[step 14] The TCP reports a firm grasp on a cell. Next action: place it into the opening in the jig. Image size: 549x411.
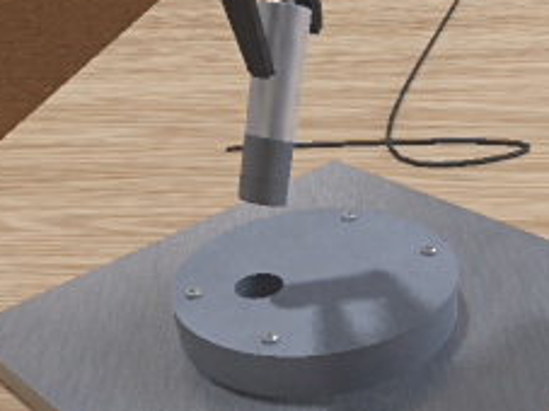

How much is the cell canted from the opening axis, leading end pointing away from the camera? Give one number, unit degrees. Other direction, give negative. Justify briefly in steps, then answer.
If it were straight, the cell would be seen about 66° from end-on
It's seen about 83° from end-on
Its top leans 83 - 66 = 17° further from the camera, so its leading end points nearer to the camera
Final answer: -17
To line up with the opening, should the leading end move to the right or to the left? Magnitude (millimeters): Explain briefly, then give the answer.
Leading end at (261, 202), opening at (258, 285)
Gap along the axis ≈ 26.6 mm
Pushed straight in, it lands at (273, 284)
Its miss has a component of 14.5 px to the right
Scale that way ≈ 3.16 px/mm
Offset = 14.5 / 3.16 = 4.6 mm
Final answer: left, 4.6 mm
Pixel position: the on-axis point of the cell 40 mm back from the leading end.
(280, 47)
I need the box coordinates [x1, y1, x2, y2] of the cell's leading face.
[237, 197, 285, 207]
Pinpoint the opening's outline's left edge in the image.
(234, 289)
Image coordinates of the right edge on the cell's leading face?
(285, 206)
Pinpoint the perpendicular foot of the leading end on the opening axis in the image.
(246, 203)
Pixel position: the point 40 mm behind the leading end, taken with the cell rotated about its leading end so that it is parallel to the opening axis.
(240, 52)
